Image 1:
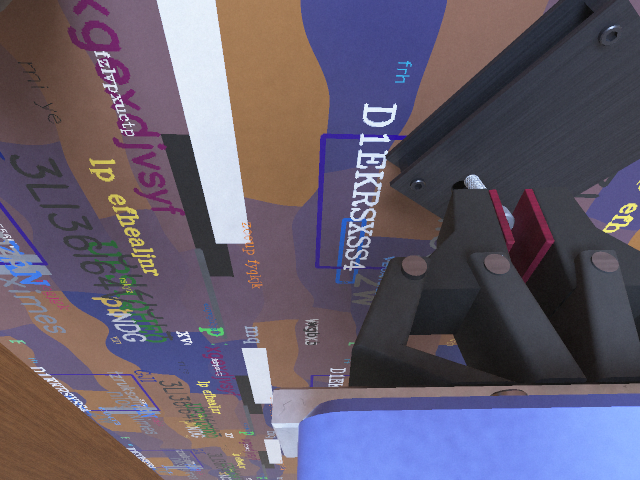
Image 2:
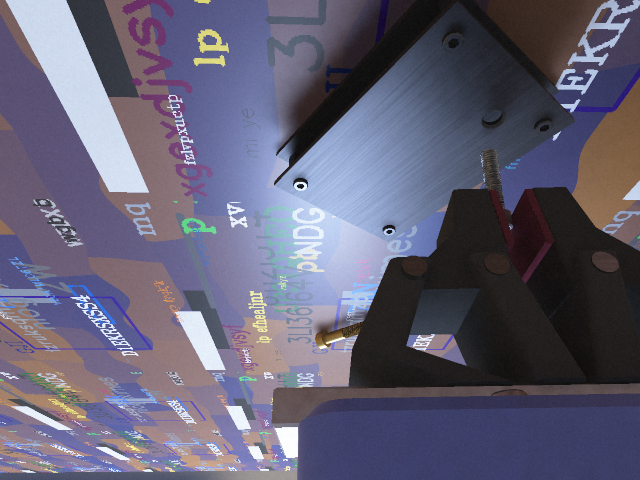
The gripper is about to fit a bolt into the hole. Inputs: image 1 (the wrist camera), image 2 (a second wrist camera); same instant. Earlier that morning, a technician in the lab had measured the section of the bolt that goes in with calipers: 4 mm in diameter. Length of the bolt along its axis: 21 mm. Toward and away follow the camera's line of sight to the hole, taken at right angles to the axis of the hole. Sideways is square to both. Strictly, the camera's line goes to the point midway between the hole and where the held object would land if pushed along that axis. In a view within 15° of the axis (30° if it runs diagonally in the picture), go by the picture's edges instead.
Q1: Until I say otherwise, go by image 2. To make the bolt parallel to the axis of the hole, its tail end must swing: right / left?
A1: right

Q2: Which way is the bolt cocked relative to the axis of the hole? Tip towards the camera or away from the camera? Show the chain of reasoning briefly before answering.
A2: Tip at (488, 152)
10 mm back along its center line: (493, 187)
If it were straight, that would be at (498, 181)
The difference has a component of 4.6 px away from the camera
At about 2.61 px/mm, that's 4.6 / 2.61 = 1.8 mm
Its tail end leans asin(1.8 / 10) = 10° that way, so its tip points towards the camera
Final answer: towards

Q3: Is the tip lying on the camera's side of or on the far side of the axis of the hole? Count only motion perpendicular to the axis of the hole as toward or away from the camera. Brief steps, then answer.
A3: Image 2: tip at (488, 152), hole at (493, 119)
Image 1: tip at (471, 180), hole at (460, 188)
Let g be the gap along the axis, d the offset away from image 2's camera, and s the offset to the right in image 2
s ≈ -3.7 mm
In image 2 it looks 7.2 mm out along the axis: 0.69 g + 0.73 d + 0.02 s = 7.2
In image 1 it looks -1.0 mm out along the axis: 0.72 g - 0.69 d + 0.07 s = -1.0
Solving: g = 4.5 mm, d = 5.7 mm
Final answer: far side
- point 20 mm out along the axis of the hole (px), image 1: (477, 241)
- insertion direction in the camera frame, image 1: [-0.01, -0.77, 0.63]
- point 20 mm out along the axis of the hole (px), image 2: (516, 178)
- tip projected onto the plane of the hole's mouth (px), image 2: (484, 140)
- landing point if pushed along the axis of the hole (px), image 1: (467, 169)

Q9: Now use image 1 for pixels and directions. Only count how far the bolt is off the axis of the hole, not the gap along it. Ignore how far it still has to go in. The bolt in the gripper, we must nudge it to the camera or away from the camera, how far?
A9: Away from the camera, 6.1 mm.

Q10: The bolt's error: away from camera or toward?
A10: Toward the camera.
